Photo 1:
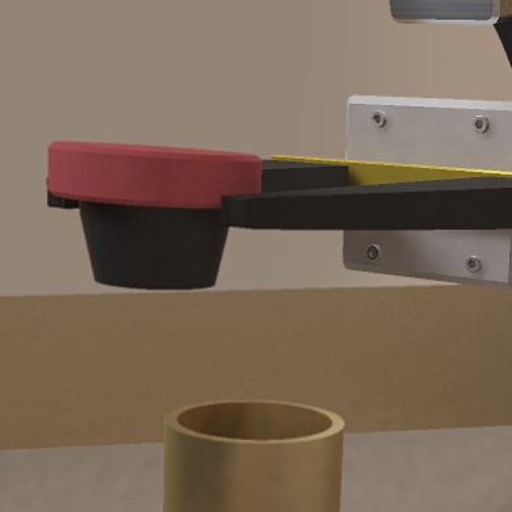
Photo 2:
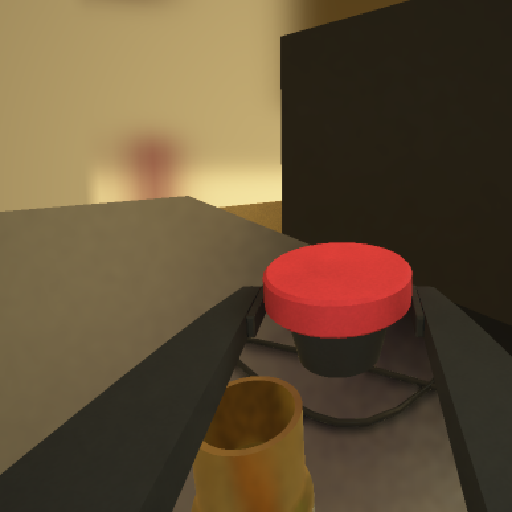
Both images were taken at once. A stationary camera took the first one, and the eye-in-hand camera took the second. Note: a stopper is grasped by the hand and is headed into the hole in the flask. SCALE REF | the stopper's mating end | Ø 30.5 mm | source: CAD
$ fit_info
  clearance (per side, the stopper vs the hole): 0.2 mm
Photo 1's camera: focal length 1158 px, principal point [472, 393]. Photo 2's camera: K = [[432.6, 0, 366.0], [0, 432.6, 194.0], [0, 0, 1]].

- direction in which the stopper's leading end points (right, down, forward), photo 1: [-0.07, 0.97, 0.22]
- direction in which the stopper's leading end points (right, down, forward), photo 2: [0.00, 0.97, 0.24]
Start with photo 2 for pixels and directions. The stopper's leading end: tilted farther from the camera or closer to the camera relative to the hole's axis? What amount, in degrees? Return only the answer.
0°
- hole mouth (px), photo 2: [247, 411]
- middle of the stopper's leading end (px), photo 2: [339, 351]
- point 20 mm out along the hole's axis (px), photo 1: [258, 322]
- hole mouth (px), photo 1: [255, 419]
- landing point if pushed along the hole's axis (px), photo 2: [341, 418]
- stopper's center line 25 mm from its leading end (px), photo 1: [157, 161]
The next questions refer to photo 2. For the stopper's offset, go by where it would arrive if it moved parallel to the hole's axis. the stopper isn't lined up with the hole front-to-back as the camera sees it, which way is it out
forward, toward the camera
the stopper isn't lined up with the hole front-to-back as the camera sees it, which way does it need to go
back, away from the camera
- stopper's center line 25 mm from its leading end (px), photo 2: [338, 275]
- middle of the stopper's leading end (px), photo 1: [155, 281]
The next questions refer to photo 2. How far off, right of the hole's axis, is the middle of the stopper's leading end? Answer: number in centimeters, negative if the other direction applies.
3.0
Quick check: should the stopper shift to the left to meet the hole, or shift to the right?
It should shift to the left.
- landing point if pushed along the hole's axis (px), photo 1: [154, 392]
